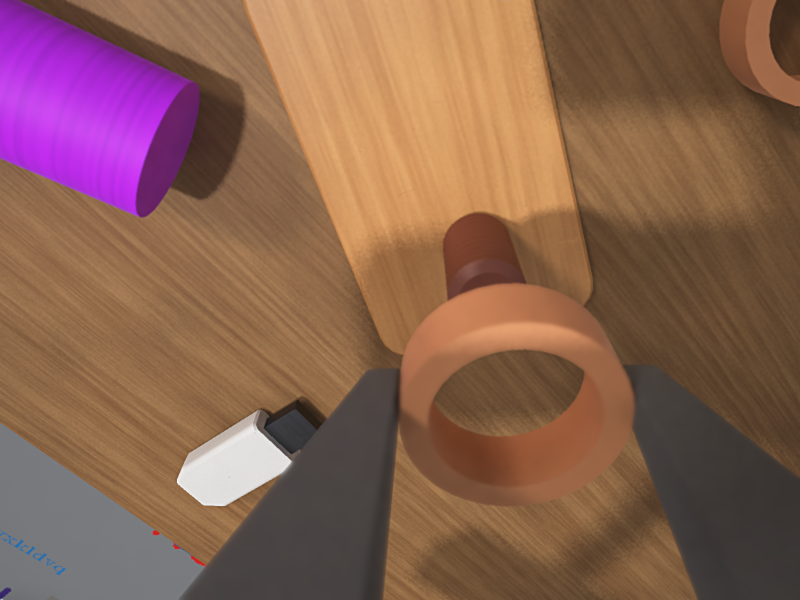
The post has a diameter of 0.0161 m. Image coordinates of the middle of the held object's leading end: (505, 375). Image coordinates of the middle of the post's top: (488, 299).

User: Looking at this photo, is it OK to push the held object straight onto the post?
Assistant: Yes. It's lined up and straight, so slide it straight on.

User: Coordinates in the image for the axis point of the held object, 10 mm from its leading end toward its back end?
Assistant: (513, 414)

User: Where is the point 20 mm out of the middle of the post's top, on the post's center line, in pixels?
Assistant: (500, 355)

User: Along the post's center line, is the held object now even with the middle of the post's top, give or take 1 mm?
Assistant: No

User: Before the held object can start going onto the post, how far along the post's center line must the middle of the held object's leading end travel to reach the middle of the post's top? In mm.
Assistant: 25 mm

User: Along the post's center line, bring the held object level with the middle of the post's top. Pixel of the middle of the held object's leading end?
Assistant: (489, 302)
